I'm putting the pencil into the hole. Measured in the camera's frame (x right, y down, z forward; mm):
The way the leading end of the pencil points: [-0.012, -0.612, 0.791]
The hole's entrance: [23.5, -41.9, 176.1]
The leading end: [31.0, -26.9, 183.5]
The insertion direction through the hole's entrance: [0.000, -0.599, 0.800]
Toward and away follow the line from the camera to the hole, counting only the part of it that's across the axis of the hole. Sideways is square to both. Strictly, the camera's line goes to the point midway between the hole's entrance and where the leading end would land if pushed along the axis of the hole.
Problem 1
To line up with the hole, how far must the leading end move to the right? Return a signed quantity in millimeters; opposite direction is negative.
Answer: -1.8

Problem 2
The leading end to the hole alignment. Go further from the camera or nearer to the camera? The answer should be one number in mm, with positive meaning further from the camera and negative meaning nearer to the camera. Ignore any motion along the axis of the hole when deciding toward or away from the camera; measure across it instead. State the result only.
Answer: -17.9

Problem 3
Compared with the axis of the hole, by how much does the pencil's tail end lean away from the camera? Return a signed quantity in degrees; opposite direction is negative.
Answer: +1
